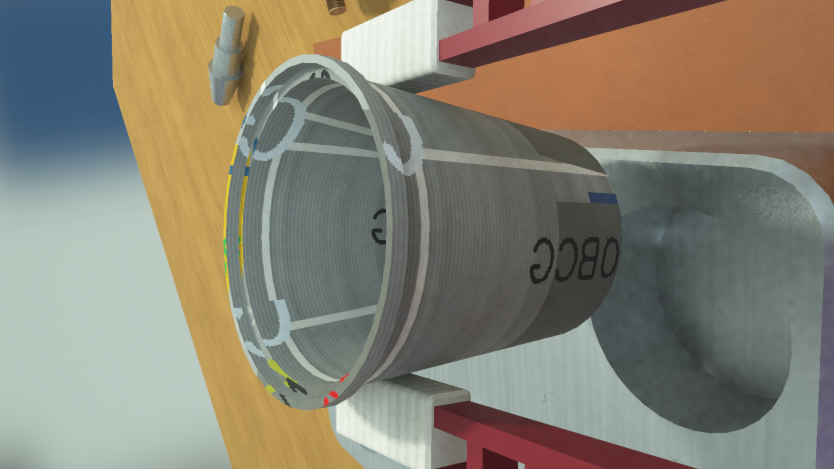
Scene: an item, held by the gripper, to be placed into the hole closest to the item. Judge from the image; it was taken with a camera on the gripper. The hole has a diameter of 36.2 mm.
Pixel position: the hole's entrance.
[674, 318]

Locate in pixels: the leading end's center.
[534, 235]

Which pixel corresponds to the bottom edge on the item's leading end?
[556, 335]

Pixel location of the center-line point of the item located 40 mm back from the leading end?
[318, 232]

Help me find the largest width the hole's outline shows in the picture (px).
245 px

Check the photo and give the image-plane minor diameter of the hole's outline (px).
183 px

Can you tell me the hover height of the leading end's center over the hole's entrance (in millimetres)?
14 mm

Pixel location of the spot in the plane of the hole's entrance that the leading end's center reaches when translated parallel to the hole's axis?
[599, 219]

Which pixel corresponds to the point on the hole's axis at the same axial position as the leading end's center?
[607, 342]

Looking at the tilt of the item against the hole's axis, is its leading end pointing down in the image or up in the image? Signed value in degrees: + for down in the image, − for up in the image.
9

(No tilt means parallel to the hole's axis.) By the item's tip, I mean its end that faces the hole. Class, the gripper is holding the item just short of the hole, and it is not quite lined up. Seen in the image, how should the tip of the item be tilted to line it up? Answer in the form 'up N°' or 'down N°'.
up 9°

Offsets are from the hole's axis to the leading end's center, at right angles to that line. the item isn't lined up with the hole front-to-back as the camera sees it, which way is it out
back, away from the camera

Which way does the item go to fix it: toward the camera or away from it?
Toward the camera, 8 mm.

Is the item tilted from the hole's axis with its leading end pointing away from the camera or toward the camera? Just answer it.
away

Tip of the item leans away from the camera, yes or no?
Yes
